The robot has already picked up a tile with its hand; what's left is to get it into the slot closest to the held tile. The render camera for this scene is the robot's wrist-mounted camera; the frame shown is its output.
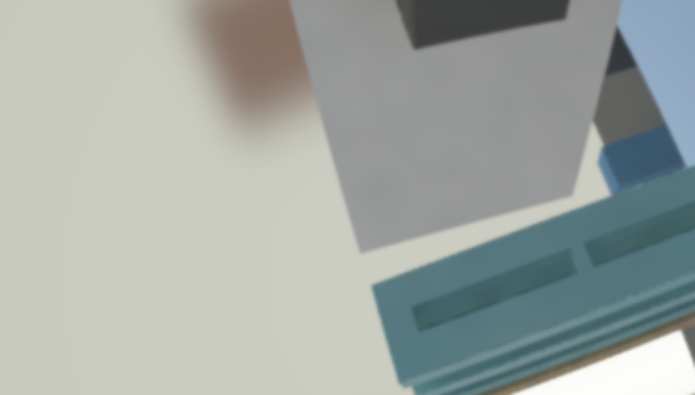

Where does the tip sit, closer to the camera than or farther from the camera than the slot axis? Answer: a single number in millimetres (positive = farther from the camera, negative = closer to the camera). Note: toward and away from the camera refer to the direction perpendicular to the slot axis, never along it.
-0.4
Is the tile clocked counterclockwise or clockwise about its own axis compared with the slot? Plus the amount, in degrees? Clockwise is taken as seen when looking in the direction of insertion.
0.0°
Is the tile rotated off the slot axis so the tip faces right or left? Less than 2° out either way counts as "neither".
left
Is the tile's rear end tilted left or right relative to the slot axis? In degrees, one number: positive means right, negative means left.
11.0
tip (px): (464, 210)
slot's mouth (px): (495, 289)
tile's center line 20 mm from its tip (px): (464, 152)
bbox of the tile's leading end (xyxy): [352, 170, 572, 254]
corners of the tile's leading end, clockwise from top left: (352, 226), (560, 170), (572, 196), (360, 254)
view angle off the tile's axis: 31.3°
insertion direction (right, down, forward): [0.18, 0.37, 0.91]
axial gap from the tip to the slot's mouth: 46.3 mm
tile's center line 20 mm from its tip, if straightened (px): (443, 158)
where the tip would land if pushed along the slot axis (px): (495, 291)
